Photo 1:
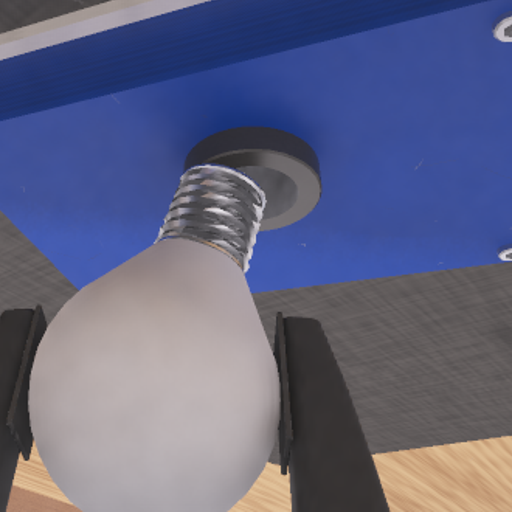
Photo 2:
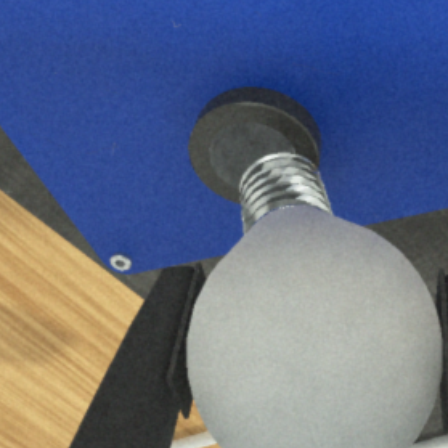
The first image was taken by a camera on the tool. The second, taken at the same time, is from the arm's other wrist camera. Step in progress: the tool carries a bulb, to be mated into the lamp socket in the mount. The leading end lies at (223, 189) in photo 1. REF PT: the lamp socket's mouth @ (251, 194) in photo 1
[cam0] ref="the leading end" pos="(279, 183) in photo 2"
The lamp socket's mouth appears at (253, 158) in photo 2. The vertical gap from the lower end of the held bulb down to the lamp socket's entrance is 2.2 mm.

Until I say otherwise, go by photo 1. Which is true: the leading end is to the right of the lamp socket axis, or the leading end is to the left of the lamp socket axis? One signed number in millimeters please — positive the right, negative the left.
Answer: -5
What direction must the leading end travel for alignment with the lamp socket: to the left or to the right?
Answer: Right
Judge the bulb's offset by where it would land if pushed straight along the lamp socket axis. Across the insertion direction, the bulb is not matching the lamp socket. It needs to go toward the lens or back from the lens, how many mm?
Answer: Back from the lens, 5 mm.
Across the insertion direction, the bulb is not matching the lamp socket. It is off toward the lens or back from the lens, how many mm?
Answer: Toward the lens, 5 mm.
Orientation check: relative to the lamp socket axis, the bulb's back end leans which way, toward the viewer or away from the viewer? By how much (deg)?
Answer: 1° away
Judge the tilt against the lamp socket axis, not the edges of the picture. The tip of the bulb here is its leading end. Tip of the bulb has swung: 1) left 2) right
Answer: 2
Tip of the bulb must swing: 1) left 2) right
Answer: 1
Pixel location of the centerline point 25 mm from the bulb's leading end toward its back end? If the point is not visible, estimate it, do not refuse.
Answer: (182, 308)
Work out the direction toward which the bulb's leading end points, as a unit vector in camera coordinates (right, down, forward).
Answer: [0.34, -0.74, 0.58]
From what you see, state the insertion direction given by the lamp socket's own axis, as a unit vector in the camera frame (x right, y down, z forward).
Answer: [0.07, -0.75, 0.65]
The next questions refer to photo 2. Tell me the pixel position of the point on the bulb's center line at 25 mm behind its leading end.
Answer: (299, 275)
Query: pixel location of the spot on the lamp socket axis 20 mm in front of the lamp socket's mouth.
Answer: (233, 229)
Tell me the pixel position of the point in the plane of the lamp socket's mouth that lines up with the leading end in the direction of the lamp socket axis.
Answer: (281, 176)
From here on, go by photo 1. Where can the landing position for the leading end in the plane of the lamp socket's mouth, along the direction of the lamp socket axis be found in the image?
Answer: (223, 180)
